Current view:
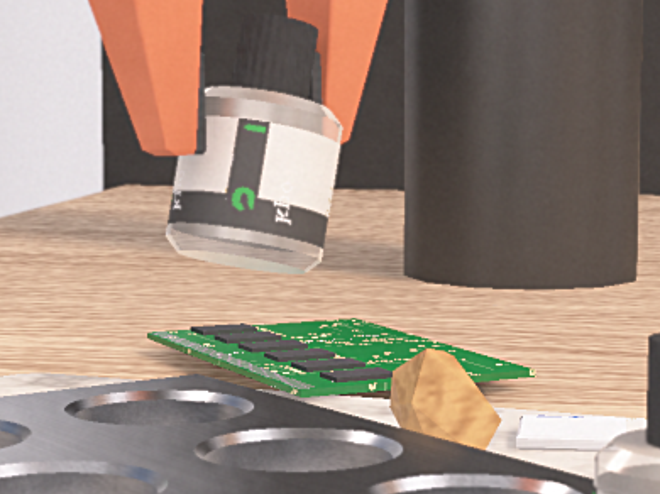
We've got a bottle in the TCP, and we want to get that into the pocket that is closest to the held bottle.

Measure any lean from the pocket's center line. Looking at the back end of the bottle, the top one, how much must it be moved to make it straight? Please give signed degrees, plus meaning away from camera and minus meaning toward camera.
-11.9°
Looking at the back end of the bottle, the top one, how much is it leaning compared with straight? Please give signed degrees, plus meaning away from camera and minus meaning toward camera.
+11.9°
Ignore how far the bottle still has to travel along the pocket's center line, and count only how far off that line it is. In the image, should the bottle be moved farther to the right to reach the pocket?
Yes
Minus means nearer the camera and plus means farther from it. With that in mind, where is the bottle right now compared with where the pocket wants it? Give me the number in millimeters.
+8.2 mm
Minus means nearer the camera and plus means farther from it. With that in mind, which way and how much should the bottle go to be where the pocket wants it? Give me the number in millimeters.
-8.2 mm
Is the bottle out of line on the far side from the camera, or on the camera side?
On the far side from the camera, 8.2 mm.
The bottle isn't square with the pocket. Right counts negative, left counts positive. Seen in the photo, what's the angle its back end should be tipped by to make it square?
9.2°
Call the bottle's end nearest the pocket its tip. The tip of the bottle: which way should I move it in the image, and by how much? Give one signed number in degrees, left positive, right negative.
-9.2°
